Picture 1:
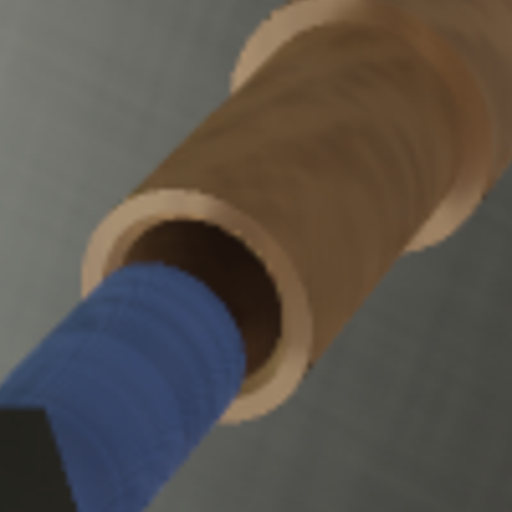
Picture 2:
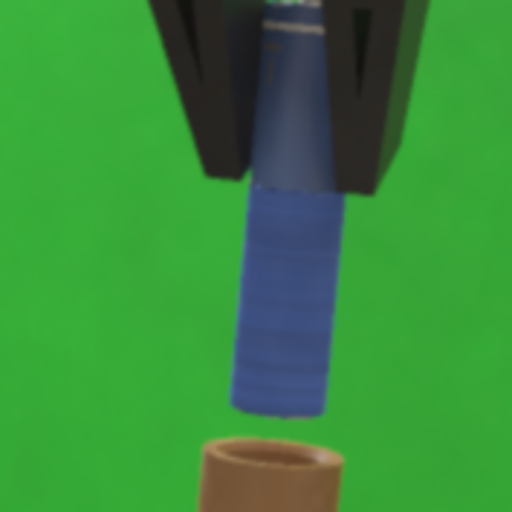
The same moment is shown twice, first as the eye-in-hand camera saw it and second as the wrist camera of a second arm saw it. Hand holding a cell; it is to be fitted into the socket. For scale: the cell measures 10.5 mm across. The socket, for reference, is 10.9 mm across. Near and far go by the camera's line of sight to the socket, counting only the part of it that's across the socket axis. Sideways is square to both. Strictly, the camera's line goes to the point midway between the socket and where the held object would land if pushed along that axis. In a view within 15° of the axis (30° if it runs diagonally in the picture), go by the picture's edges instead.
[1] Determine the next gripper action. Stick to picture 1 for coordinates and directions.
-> It's lined up and straight, so guide it straight in.
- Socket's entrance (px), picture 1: (194, 307)
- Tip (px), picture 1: (166, 341)
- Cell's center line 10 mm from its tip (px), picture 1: (96, 419)
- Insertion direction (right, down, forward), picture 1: [0.46, -0.22, 0.86]
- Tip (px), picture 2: (276, 410)
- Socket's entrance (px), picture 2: (273, 453)
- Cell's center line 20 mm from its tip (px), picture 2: (294, 228)
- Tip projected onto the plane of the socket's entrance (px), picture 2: (272, 453)
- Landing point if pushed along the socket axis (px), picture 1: (197, 307)
